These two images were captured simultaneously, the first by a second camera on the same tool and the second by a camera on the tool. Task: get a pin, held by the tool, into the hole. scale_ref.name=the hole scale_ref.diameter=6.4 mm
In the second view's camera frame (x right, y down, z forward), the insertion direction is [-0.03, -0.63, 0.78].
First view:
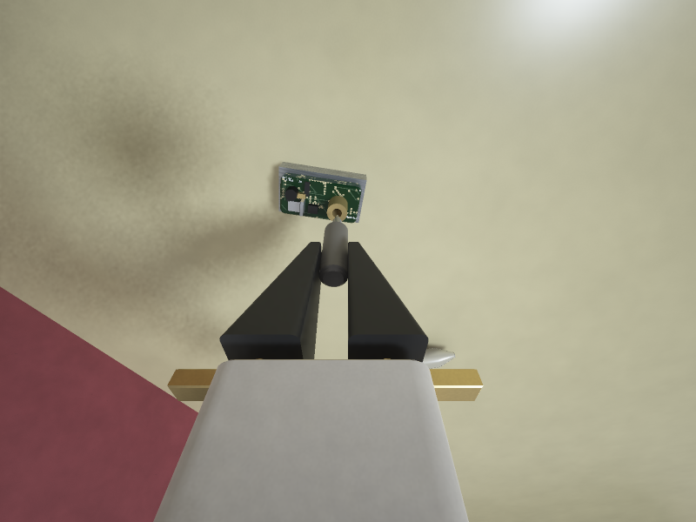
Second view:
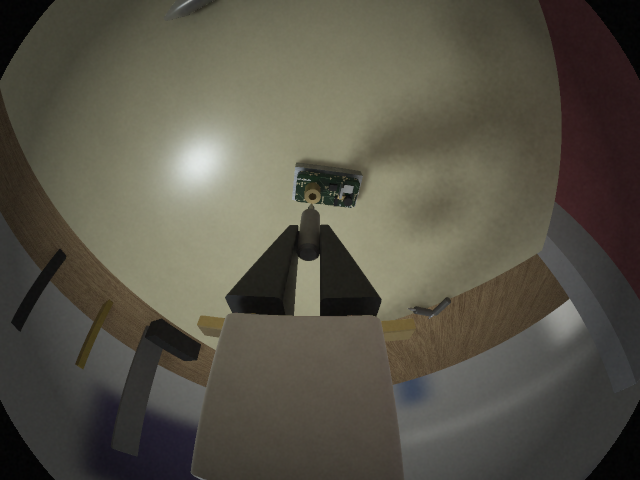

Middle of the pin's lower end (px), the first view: [337, 215]
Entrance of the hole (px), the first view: [337, 213]
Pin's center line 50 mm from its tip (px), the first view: [334, 264]
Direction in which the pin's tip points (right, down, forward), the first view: [0.00, -0.60, 0.80]
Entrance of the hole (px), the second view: [312, 196]
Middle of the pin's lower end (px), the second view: [311, 203]
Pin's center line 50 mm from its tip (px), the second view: [308, 242]
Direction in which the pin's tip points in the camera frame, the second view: [0.00, -0.60, 0.80]
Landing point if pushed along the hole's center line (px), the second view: [311, 199]
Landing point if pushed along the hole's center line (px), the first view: [338, 210]

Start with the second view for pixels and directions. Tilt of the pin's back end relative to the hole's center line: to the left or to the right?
Left

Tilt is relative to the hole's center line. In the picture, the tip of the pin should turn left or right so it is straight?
left

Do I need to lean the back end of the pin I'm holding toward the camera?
No.

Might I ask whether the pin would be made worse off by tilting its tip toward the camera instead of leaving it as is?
No

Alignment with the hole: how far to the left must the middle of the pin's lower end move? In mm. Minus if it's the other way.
-0.8

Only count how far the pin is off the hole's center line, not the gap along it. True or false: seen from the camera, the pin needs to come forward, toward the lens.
True

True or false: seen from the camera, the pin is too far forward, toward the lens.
False

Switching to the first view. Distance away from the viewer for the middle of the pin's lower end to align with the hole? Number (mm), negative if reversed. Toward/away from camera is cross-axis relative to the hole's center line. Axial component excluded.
2.3
